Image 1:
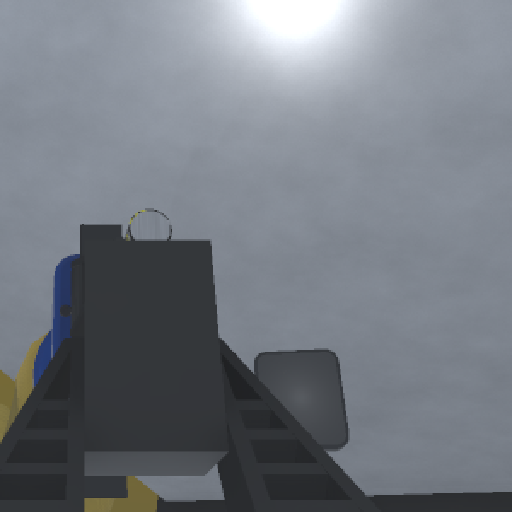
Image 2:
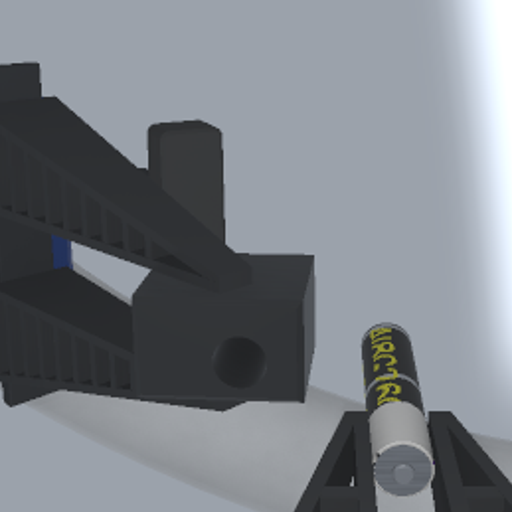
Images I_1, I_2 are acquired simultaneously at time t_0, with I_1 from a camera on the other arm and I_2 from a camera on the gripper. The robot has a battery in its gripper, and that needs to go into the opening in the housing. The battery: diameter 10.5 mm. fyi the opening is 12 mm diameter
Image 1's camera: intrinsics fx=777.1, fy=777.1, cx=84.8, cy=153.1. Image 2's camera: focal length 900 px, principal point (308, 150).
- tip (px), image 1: (150, 228)
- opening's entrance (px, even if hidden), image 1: (129, 358)
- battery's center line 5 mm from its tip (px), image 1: (147, 236)
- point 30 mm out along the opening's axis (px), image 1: (123, 390)
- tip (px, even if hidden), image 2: (386, 344)
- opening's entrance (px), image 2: (239, 362)
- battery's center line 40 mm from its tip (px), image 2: (401, 456)
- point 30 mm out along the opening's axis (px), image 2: (213, 433)
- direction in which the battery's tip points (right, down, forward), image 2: [0.02, -0.26, 0.97]
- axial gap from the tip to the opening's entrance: 2.2 mm
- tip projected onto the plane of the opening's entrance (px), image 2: (386, 340)
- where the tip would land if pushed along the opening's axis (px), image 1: (151, 225)

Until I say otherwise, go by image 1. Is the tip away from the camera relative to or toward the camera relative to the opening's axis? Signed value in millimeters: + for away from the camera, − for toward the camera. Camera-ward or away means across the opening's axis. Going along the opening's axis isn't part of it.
32.2

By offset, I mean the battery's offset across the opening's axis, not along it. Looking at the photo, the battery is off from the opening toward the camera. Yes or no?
No

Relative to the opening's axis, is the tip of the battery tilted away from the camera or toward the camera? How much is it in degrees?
toward, 3 degrees

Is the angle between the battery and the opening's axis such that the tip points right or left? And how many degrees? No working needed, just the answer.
right, 4 degrees
